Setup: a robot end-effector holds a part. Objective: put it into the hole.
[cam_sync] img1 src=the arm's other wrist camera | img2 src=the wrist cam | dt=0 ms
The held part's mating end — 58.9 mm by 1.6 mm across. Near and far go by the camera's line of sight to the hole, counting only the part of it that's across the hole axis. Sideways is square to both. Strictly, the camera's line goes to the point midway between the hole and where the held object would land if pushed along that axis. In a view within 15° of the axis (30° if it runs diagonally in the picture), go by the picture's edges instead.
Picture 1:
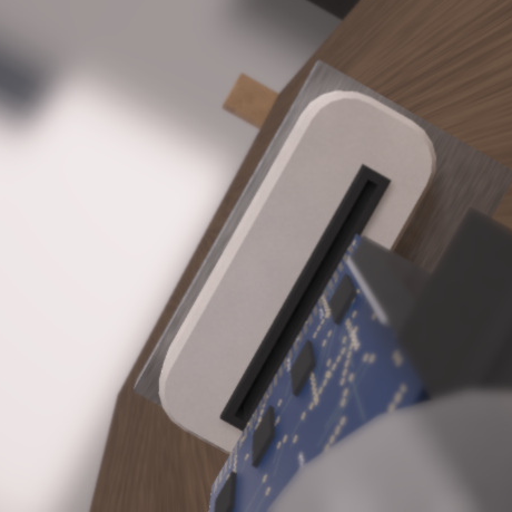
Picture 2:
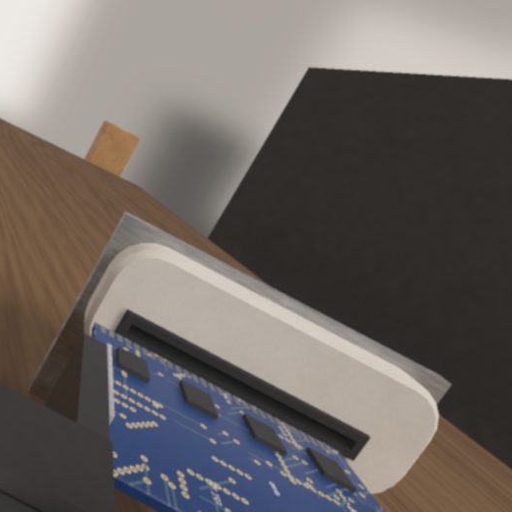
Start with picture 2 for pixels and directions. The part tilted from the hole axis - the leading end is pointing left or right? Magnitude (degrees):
1° left
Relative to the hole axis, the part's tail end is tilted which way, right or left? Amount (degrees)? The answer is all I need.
1° right
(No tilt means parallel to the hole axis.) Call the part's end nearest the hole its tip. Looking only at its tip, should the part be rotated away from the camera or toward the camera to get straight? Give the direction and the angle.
Toward the camera, 2°
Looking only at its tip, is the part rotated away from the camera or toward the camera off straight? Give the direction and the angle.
Away from the camera, 2°
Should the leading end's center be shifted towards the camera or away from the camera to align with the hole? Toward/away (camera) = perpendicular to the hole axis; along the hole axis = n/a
Away
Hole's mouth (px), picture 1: (305, 300)
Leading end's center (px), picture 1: (287, 362)
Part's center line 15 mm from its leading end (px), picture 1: (291, 405)
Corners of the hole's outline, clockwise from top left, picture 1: (367, 179), (377, 184), (244, 421), (234, 415)
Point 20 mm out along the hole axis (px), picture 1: (318, 343)
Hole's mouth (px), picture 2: (241, 387)
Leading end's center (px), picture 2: (213, 388)
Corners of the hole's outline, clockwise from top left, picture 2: (131, 323), (357, 441), (351, 450), (126, 332)
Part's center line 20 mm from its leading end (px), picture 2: (237, 440)
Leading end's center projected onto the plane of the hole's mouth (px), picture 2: (204, 367)
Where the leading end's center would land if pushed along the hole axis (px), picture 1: (283, 338)
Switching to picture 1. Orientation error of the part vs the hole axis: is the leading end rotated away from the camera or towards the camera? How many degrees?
1° away
